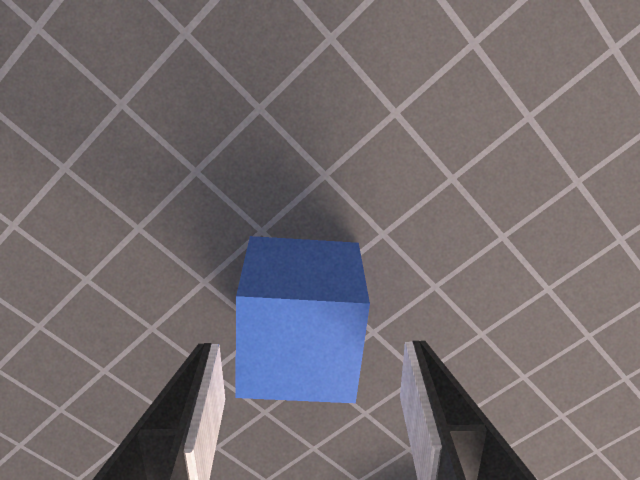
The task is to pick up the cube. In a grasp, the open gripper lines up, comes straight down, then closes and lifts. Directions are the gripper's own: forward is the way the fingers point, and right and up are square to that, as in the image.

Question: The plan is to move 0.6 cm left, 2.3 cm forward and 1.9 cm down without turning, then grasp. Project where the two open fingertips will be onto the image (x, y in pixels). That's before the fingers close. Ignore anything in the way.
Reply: (217, 369) and (364, 367)

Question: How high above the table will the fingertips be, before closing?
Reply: 1.4 cm

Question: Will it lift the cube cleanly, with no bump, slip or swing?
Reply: Yes

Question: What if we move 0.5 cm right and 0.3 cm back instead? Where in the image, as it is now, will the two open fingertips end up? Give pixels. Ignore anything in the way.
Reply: (242, 379) and (424, 376)

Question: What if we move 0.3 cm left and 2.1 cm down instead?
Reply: (219, 434) and (386, 432)

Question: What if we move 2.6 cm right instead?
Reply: (328, 370) and (506, 368)

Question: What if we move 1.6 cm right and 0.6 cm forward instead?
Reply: (290, 355) and (462, 353)
